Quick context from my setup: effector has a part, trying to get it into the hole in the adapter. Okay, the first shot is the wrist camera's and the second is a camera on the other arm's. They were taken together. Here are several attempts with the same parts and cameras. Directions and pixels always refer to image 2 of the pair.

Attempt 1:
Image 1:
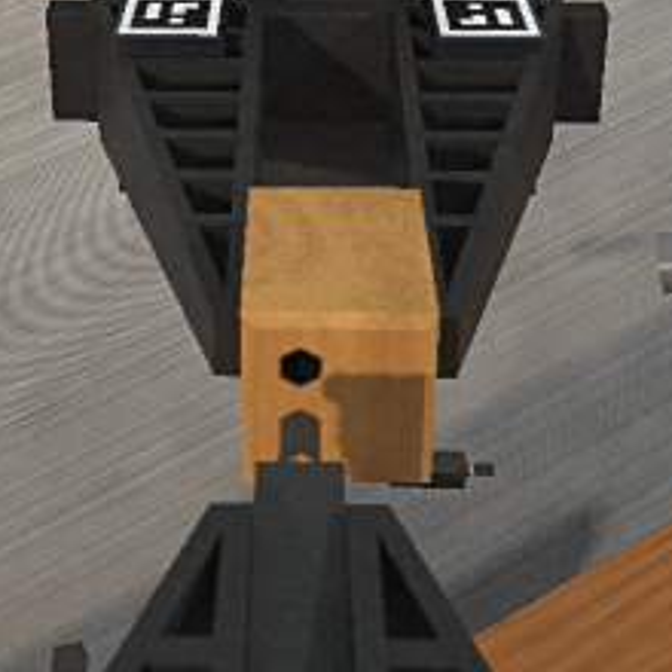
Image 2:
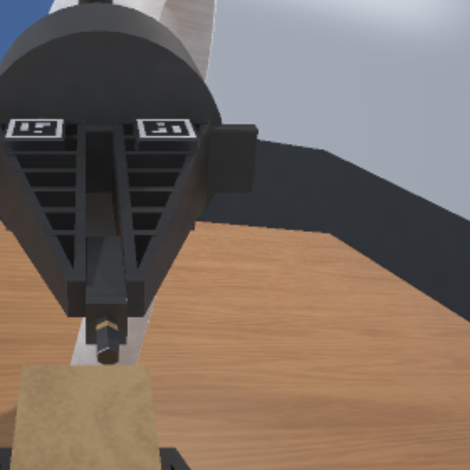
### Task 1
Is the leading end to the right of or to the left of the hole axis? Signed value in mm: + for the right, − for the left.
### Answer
0.0

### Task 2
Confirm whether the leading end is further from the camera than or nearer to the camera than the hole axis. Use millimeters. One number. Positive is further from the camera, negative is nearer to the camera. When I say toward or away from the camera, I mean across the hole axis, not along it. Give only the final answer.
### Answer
0.0

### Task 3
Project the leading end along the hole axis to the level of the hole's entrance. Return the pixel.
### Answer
[109, 390]

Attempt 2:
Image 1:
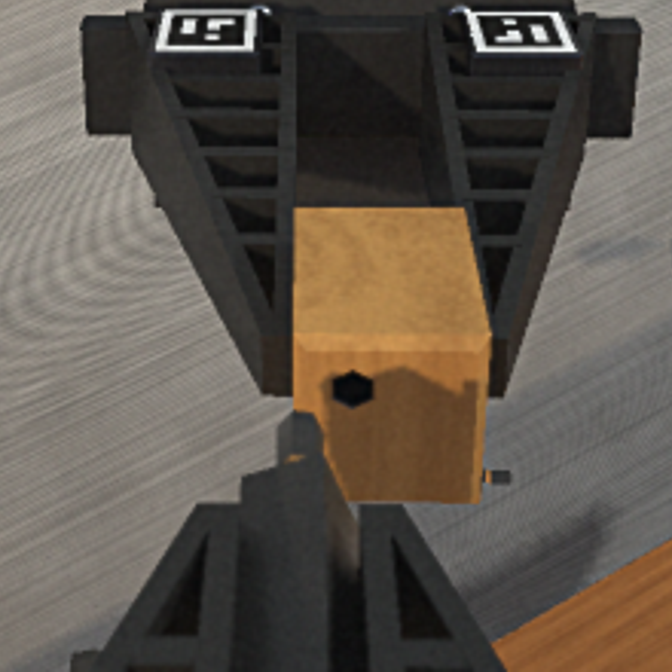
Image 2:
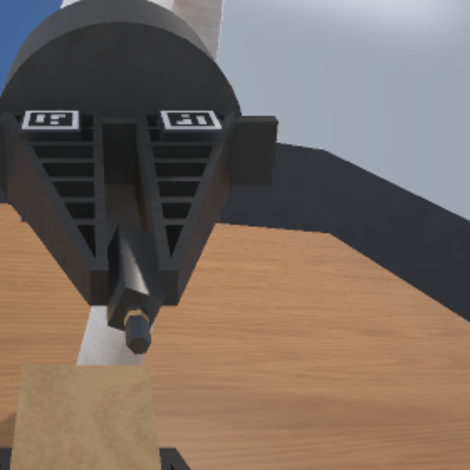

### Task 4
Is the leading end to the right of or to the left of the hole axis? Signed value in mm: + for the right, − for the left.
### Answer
5.8

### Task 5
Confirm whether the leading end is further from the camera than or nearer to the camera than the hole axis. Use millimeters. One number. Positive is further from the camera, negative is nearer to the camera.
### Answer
-2.2

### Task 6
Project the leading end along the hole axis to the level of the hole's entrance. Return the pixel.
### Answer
[142, 377]

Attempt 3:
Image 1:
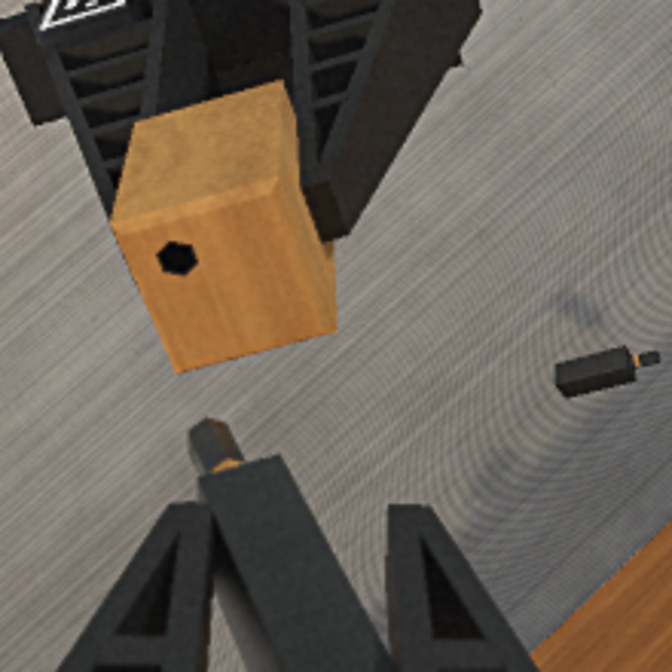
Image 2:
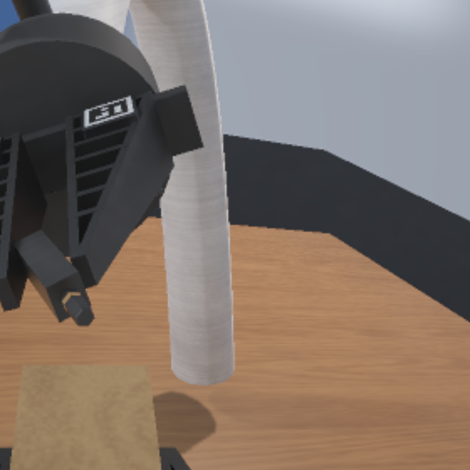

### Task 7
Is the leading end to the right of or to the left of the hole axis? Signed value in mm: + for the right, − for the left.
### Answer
-4.2

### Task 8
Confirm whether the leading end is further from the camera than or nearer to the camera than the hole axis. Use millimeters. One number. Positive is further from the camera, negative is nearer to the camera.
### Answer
3.7

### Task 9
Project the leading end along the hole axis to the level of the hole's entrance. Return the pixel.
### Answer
[85, 408]
